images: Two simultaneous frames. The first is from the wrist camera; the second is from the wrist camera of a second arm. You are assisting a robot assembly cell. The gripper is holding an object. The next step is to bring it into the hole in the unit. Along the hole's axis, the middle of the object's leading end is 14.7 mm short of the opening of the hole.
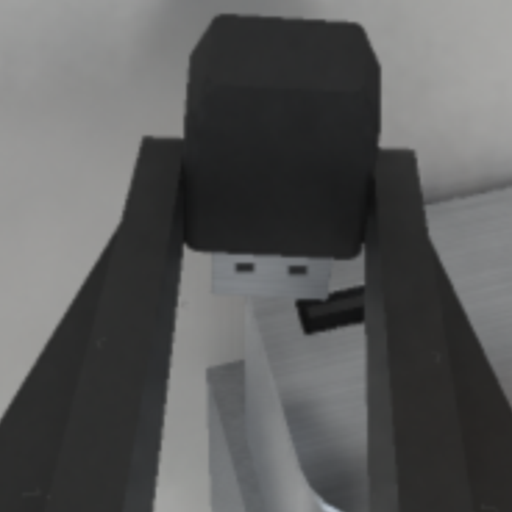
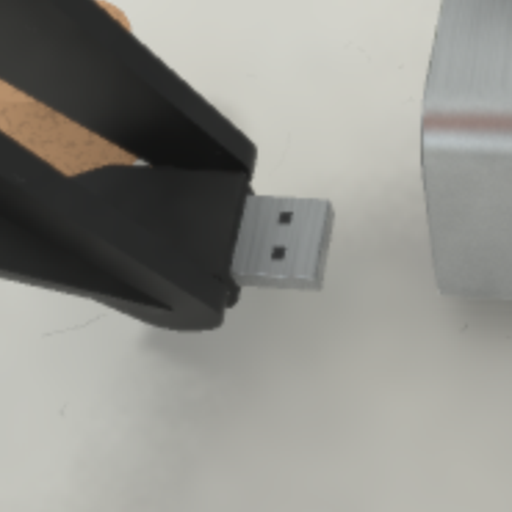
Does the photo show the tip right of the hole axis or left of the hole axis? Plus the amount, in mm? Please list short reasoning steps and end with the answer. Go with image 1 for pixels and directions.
Tip at (270, 279), hole at (352, 306)
Gap along the axis ≈ 14.7 mm
Pushed straight in, it lands at (268, 350)
Its miss has a component of 80.7 px left
Scale that way ≈ 9.01 px/mm
Offset = 80.7 / 9.01 = 9.0 mm
So: Left, 9.0 mm

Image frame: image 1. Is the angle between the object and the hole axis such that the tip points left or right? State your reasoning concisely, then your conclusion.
Tip at (270, 279)
30 mm back along its center line: (283, 105)
If it were straight, that would be at (274, 102)
The difference has a component of 8.9 px right
At about 11.17 px/mm, that's 8.9 / 11.17 = 0.8 mm
Its tail end leans asin(0.8 / 30) = 2° that way, so its tip points left
So: Left

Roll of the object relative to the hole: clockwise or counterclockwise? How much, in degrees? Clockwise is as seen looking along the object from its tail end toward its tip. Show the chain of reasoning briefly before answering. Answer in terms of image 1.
Across its tip, its midline runs from (211, 276) to (328, 282)
Matched to the hole, that would run from (213, 291) to (326, 268)
So it's rolled about 17° clockwise
So: Clockwise, 17 deg

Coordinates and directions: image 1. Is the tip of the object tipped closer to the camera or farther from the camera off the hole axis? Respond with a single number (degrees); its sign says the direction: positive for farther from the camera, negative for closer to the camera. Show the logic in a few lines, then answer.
If it were straight, the object would be seen about 32° from end-on
It's seen about 32° from end-on
Its tail end leans 32 - 32 = 0°
So: 0

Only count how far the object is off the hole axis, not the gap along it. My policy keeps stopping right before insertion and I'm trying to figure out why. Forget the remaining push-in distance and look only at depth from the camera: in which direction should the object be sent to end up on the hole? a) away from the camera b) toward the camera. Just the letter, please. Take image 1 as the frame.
a

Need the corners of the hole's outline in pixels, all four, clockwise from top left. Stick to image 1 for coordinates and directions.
(293, 300), (398, 277), (410, 312), (304, 336)

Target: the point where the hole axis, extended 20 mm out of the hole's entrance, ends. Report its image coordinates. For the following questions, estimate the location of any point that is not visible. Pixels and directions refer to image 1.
(361, 205)

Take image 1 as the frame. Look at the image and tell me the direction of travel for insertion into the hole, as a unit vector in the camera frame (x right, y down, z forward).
[-0.08, 0.59, 0.81]

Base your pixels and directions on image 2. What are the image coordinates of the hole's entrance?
(442, 208)

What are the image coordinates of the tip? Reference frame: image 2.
(325, 245)

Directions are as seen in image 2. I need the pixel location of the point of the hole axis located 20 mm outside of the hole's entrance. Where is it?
(306, 204)

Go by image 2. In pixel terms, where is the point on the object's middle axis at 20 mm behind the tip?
(185, 235)

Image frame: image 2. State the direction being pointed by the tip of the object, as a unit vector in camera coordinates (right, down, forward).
[0.99, 0.05, -0.12]

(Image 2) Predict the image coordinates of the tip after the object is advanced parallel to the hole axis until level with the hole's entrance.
(431, 248)

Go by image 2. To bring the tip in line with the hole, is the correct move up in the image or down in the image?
Up

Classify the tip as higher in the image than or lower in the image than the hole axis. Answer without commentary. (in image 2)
Lower
